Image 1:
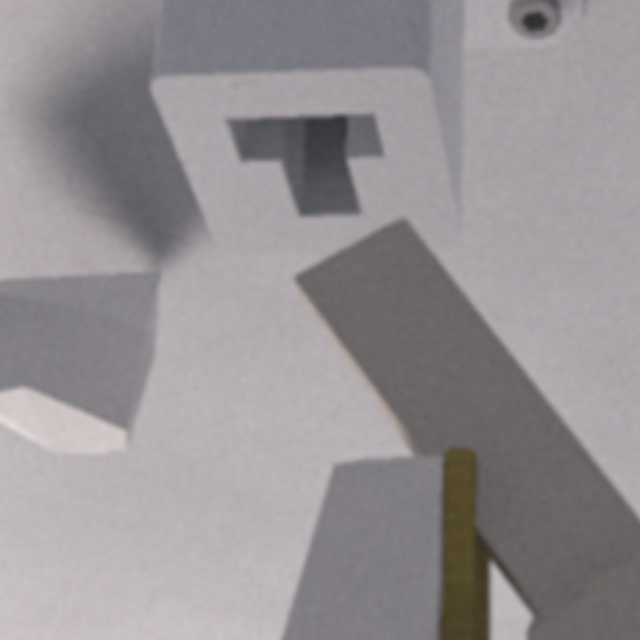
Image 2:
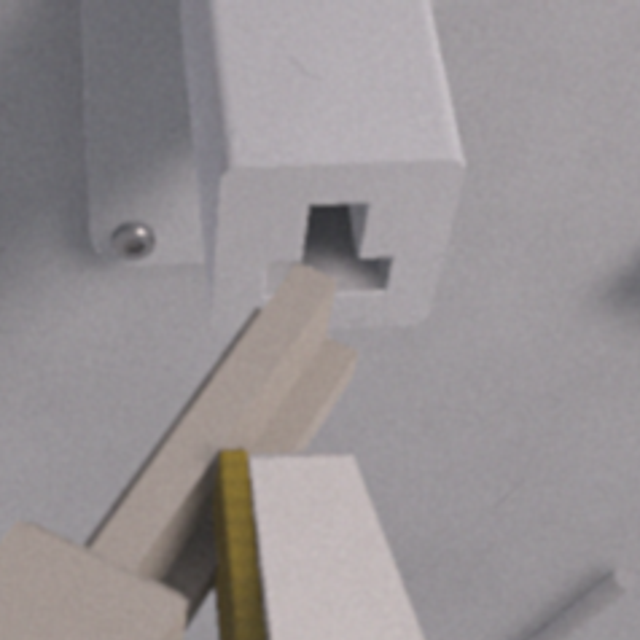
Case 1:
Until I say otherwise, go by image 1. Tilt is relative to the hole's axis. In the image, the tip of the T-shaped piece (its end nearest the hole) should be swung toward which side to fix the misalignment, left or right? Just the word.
right
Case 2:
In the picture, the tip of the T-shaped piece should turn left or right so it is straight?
right
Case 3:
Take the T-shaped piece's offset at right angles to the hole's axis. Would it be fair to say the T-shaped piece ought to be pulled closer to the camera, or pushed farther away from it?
pulled
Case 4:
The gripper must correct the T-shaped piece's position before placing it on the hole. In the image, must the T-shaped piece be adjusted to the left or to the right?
To the left
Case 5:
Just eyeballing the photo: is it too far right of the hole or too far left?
It's too far right.
